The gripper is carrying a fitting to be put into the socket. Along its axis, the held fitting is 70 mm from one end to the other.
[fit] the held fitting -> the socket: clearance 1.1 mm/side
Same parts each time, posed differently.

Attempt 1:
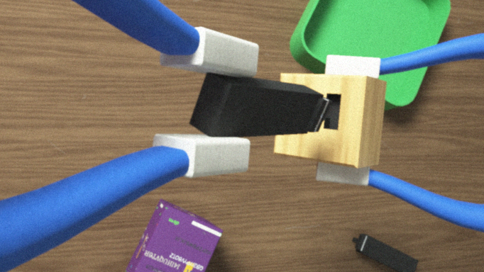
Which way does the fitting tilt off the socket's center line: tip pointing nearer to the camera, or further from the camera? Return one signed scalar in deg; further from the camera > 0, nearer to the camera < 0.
0

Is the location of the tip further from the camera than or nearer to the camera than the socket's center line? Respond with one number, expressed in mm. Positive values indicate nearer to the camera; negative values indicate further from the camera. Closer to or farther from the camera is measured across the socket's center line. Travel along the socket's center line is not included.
+5
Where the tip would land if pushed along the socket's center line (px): (332, 111)
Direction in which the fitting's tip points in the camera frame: [0.60, -0.01, 0.80]

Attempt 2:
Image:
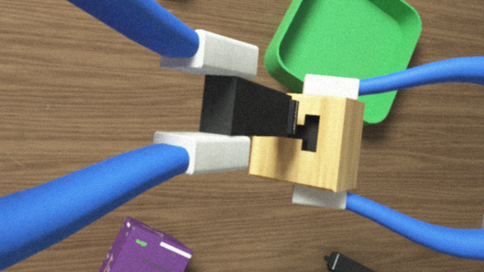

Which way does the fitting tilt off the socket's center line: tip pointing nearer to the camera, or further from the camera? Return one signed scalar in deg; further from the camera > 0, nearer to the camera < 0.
+11

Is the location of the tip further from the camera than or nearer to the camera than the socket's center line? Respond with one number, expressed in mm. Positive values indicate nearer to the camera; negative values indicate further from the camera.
-5
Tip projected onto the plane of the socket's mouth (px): (292, 117)
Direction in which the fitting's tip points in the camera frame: [0.38, 0.03, 0.92]

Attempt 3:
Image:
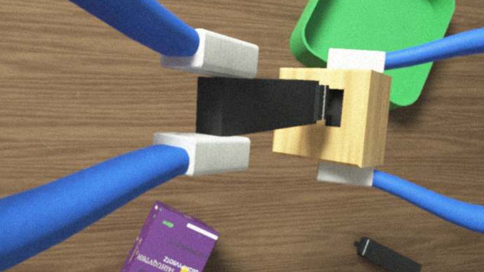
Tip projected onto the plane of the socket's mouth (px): (324, 102)
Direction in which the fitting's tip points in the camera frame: [0.61, -0.07, 0.79]

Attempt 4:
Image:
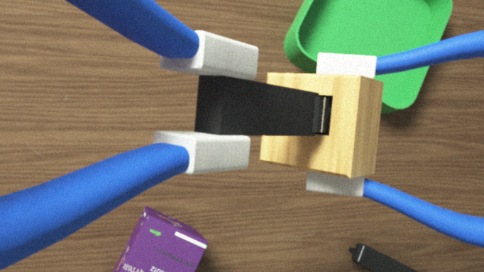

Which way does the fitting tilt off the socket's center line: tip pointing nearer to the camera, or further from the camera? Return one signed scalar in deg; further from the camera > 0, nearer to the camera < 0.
0

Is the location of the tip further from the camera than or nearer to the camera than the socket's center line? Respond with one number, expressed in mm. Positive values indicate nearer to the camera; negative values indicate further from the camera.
0
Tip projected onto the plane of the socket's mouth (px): (313, 114)
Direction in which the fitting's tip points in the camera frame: [0.61, 0.02, 0.80]

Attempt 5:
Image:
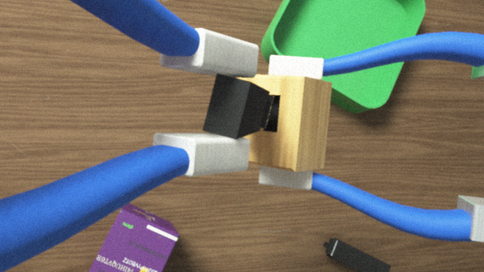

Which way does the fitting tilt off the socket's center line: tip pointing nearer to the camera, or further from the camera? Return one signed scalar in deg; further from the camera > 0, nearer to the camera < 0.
+28

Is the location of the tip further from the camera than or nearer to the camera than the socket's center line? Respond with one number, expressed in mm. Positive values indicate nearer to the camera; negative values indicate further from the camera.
-2
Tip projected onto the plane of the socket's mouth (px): (261, 108)
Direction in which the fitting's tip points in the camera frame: [0.16, -0.03, 0.99]

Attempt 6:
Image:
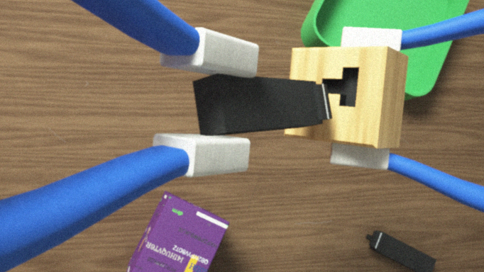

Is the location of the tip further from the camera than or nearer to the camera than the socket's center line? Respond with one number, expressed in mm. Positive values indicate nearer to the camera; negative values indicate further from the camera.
-5
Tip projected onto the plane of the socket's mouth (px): (325, 105)
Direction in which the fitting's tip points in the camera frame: [0.62, -0.04, 0.78]

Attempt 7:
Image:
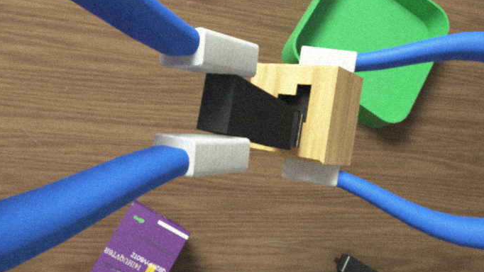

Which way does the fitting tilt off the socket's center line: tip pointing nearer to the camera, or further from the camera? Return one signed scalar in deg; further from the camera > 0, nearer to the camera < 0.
+13
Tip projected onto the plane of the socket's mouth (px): (289, 130)
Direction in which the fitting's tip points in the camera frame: [0.41, 0.14, 0.90]

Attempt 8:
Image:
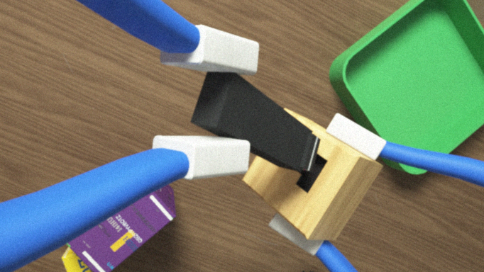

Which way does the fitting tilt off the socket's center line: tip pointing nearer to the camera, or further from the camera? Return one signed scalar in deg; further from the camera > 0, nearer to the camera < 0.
+4

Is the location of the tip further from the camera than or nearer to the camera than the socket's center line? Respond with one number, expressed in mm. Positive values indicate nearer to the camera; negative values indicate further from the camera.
+2
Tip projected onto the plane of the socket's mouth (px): (310, 155)
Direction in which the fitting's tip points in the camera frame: [0.52, 0.31, 0.79]
